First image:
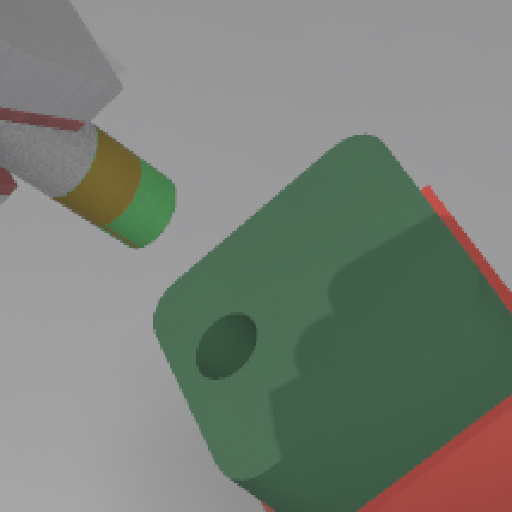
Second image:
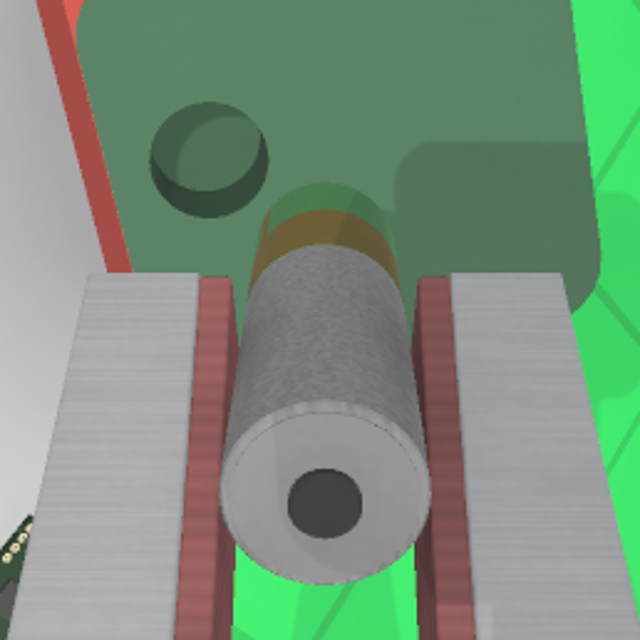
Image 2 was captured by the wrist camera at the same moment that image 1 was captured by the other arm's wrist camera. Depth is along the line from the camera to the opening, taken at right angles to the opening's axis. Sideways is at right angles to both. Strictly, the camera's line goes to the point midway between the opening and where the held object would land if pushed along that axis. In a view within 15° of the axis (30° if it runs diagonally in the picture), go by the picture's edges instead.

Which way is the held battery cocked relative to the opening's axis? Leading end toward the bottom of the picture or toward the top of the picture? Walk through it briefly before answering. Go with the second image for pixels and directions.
Leading end at (324, 247)
50 mm back along its center line: (324, 498)
If it were straight, that would be at (421, 466)
The difference has a component of 29.2 px toward the bottom of the picture
At about 13.41 px/mm, that's 29.2 / 13.41 = 2.2 mm
Its rear end leans asin(2.2 / 50) = 3° that way, so its leading end points toward the top of the picture
=> Up

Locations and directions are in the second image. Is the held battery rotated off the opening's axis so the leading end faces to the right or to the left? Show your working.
Leading end at (324, 247)
50 mm back along its center line: (324, 498)
If it were straight, that would be at (421, 466)
The difference has a component of 95.3 px to the left
At about 14.8 px/mm, that's 95.3 / 14.8 = 6.4 mm
Its rear end leans asin(6.4 / 50) = 7° that way, so its leading end points to the right
=> Right

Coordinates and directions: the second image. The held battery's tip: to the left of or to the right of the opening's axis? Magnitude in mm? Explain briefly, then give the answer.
Leading end at (324, 247), opening at (209, 161)
Gap along the axis ≈ 39.4 mm
Pushed straight in, it lands at (287, 161)
Its miss has a component of 77.5 px to the right
Scale that way ≈ 7.5 px/mm
Offset = 77.5 / 7.5 = 10.3 mm
=> 10.3 mm right

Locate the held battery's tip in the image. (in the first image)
(149, 213)

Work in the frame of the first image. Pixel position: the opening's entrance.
(226, 346)

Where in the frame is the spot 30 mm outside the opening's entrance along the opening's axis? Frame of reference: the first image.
(137, 269)

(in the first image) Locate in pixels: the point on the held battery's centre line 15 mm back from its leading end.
(87, 171)

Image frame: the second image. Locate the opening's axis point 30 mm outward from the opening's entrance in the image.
(220, 223)

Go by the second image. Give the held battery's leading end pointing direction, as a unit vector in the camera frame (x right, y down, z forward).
[0.00, -0.36, 0.93]

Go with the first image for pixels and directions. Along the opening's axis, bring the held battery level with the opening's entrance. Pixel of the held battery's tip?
(266, 322)

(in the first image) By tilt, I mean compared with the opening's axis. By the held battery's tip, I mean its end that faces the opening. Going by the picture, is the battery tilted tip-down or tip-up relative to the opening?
tip-up

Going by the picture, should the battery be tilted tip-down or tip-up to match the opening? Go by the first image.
tip-down
